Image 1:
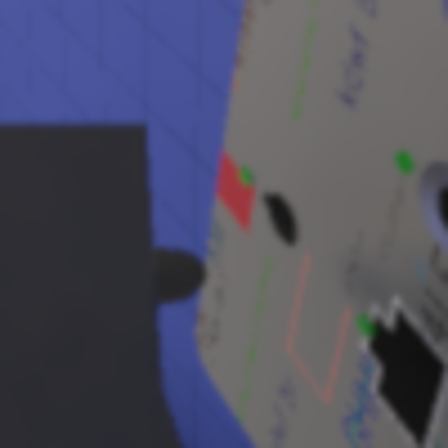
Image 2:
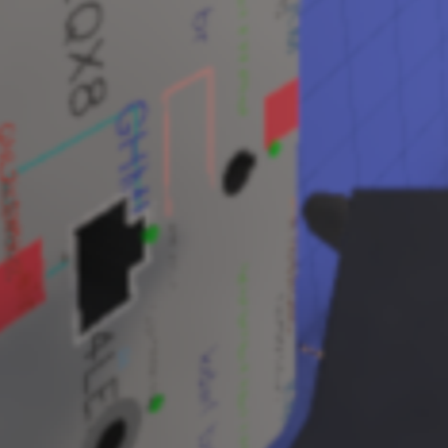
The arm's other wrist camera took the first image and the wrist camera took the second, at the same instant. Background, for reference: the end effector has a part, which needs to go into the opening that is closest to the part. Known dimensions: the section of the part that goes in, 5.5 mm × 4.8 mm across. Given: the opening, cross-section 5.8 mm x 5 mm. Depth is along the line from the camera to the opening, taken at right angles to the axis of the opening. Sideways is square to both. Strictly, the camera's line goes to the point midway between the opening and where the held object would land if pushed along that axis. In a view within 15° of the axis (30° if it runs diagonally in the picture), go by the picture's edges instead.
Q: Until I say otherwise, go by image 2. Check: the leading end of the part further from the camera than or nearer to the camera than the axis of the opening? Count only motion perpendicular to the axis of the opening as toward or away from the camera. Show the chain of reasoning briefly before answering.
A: Image 2: tip at (308, 201), opening at (237, 172)
Image 1: tip at (198, 271), opening at (282, 219)
Let g be the gap along the axis, d the offset away from image 2's camera, and s the offset downward in image 2
s ≈ 0.3 mm
In image 2 it looks 8.0 mm out along the axis: 0.84 g + 0.54 d = 8.0
In image 1 it looks 1.6 mm across the axis (down is positive): -1.0 d + 0.05 s = 1.6
Solving: g = 10.5 mm, d = -1.6 mm
Answer: Nearer
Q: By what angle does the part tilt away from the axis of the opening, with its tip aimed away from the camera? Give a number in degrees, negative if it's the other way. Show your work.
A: If it were straight, the part would be seen about 61° from end-on
It's seen about 71° from end-on
Its rear end leans 71 - 61 = 10° further from the camera, so its tip points nearer to the camera
Answer: -10
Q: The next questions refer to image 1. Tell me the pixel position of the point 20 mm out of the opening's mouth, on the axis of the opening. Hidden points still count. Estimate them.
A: (102, 290)
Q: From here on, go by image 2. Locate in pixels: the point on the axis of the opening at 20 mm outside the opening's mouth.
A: (392, 230)
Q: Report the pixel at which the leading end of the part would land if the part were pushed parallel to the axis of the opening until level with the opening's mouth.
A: (229, 172)
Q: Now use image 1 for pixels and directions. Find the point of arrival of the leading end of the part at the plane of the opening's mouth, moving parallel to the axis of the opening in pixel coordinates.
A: (289, 234)
